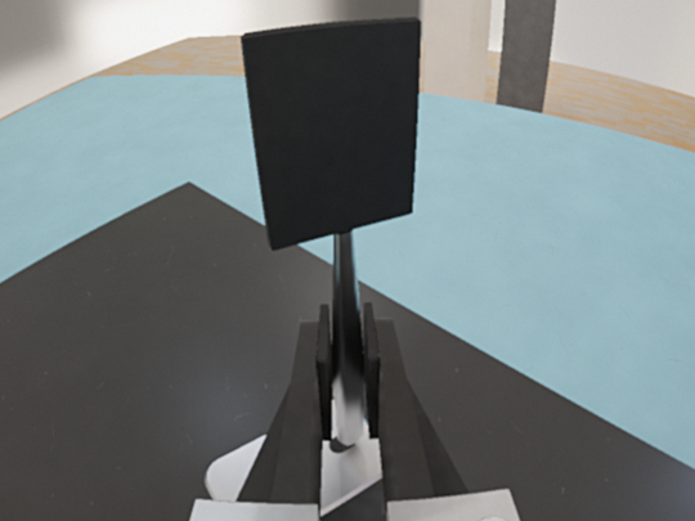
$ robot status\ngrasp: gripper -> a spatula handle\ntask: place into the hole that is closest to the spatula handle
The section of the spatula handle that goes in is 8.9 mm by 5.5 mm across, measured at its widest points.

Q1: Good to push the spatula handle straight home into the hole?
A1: Not yet. Twist the spatula handle 12 deg counterclockwise, as seen from its top. Shift the spatula handle 2.7 mm left. Then slide it straight in.
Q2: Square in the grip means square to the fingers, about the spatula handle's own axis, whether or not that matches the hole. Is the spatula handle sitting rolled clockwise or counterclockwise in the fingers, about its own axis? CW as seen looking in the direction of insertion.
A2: counterclockwise
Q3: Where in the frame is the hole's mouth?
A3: (342, 442)
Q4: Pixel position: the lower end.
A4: (350, 440)
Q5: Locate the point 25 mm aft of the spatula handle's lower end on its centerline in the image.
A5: (349, 399)
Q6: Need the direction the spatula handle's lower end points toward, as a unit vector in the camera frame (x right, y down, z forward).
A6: [0.03, 0.79, 0.61]
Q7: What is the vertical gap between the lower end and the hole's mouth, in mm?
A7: 2.2 mm
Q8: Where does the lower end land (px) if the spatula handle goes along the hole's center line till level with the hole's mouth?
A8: (350, 443)
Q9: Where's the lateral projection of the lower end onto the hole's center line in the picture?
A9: (342, 439)
